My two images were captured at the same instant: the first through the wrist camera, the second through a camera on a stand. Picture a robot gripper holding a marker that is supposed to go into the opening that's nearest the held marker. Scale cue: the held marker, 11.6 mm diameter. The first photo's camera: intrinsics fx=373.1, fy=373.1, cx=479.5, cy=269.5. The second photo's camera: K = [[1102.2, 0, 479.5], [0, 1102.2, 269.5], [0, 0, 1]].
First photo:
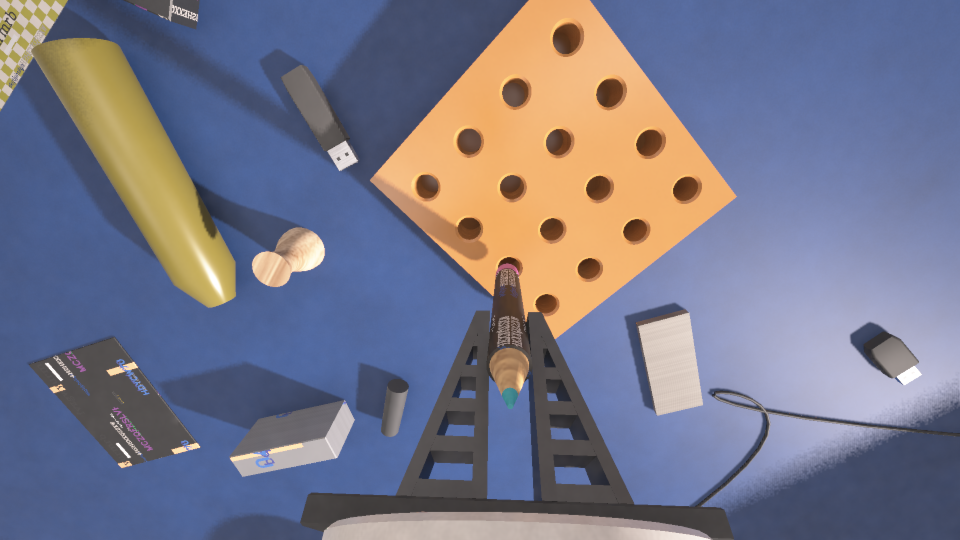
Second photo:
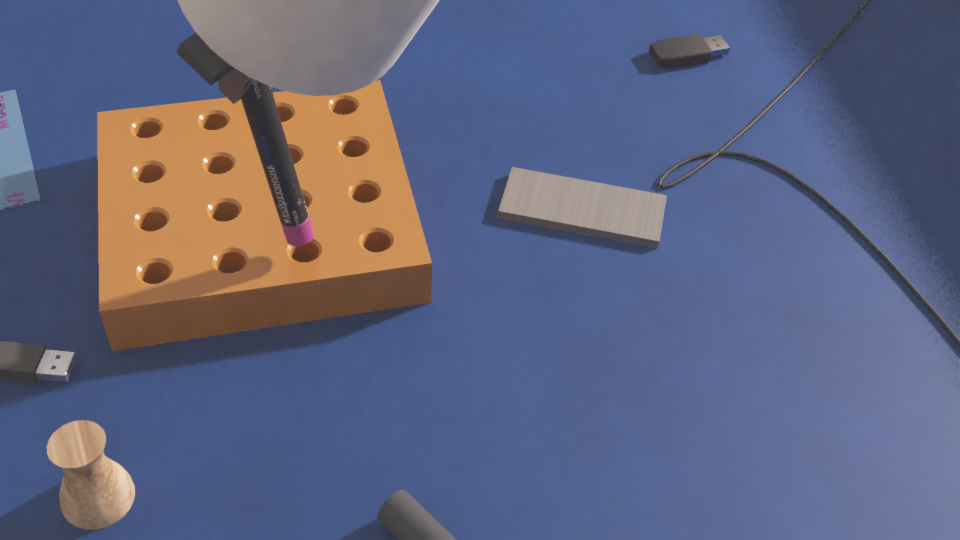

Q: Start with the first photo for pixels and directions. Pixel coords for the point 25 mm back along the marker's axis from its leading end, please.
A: (507, 286)

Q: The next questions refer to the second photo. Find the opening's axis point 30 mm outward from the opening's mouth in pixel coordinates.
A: (298, 197)

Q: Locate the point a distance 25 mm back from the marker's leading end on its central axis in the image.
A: (286, 192)

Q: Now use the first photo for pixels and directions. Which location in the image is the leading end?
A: (507, 274)

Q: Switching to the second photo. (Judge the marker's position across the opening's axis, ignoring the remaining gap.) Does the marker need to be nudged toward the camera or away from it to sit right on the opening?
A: Away from it

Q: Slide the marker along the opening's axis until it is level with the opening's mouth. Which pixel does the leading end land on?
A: (302, 252)

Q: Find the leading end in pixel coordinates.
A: (300, 238)

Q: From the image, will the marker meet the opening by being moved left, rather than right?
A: No

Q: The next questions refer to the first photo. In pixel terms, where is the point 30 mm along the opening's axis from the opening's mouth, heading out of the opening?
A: (512, 291)

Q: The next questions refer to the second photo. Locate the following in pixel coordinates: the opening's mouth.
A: (304, 249)

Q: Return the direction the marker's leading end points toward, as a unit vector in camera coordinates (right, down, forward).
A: [0.11, 0.70, 0.70]

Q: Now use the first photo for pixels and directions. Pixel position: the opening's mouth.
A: (509, 268)

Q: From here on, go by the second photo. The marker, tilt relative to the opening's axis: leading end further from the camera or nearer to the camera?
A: Nearer

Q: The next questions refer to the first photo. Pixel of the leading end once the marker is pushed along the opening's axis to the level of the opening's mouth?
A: (506, 268)

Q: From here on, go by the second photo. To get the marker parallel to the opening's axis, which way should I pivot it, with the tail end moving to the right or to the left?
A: Right

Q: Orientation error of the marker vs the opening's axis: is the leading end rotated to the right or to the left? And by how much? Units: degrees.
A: 8° right
